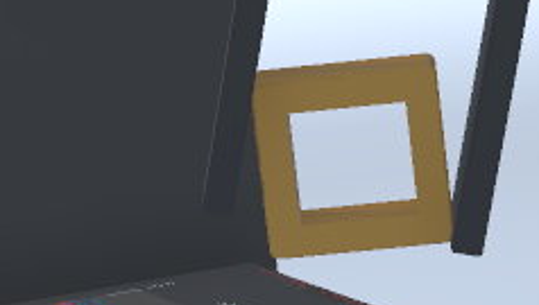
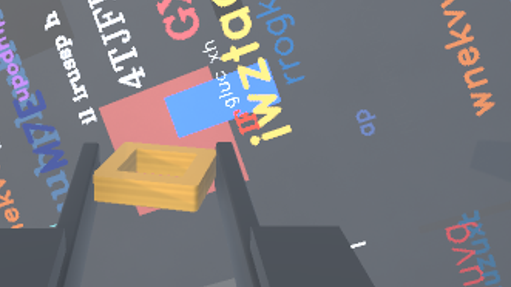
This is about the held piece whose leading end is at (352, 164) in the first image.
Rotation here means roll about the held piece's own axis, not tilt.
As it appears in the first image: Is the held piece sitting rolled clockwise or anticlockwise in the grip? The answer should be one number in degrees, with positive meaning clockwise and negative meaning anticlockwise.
-16
